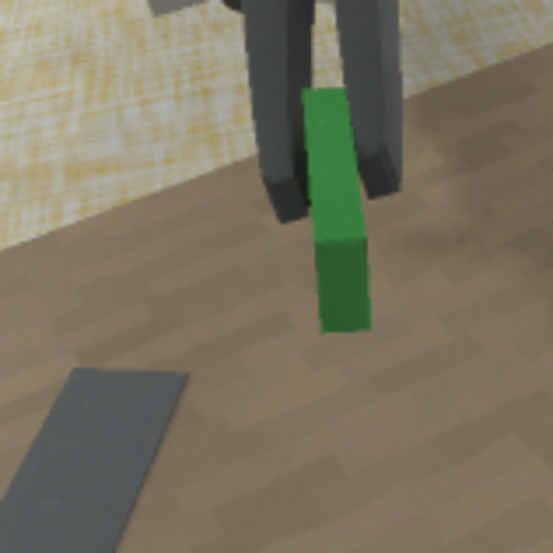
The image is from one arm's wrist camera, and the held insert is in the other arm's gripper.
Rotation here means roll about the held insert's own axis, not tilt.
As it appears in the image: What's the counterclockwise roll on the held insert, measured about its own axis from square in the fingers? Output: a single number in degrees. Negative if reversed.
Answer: -14
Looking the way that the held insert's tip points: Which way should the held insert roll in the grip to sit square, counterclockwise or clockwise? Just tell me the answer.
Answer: Clockwise
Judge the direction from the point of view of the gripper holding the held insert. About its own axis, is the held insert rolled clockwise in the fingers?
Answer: No
